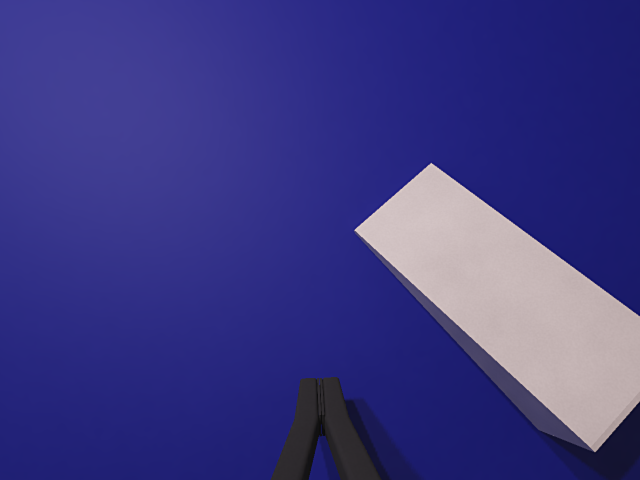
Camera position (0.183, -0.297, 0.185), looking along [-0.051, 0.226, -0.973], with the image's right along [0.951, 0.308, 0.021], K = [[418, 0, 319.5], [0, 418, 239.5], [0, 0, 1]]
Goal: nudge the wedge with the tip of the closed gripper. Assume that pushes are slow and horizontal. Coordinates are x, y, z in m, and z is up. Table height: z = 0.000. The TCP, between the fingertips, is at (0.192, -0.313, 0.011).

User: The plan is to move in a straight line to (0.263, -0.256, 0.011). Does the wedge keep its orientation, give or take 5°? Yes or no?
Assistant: No
